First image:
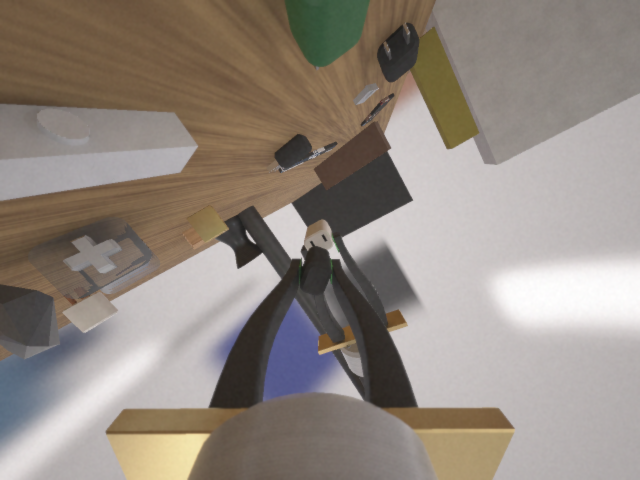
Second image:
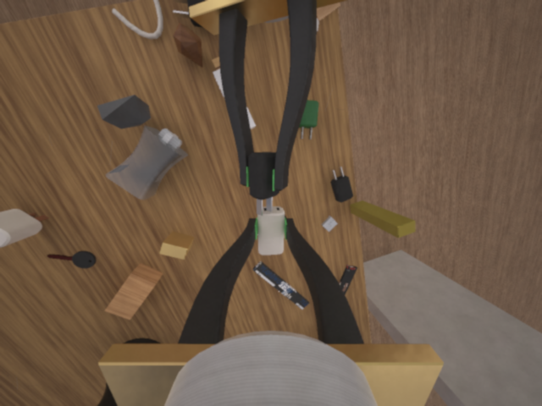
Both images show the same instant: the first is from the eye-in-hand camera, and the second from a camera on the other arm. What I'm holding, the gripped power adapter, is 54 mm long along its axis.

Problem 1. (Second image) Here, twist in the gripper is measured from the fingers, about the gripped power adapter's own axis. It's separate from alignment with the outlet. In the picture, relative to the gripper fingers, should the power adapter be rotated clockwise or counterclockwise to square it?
It should be rotated counterclockwise.

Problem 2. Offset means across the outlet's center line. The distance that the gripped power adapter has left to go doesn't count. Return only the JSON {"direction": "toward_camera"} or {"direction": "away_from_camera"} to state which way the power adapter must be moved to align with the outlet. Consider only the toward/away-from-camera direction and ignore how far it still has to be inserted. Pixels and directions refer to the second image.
{"direction": "away_from_camera"}

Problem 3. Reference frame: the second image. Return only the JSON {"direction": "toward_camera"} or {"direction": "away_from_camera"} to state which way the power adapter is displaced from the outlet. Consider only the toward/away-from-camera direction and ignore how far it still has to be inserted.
{"direction": "toward_camera"}

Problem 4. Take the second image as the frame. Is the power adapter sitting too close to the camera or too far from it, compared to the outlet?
Too close

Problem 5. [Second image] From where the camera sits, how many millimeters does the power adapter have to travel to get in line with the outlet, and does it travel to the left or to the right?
6.9 mm, to the right

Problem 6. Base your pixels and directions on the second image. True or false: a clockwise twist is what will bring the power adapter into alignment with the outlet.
True

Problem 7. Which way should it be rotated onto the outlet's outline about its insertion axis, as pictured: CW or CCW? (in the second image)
CW
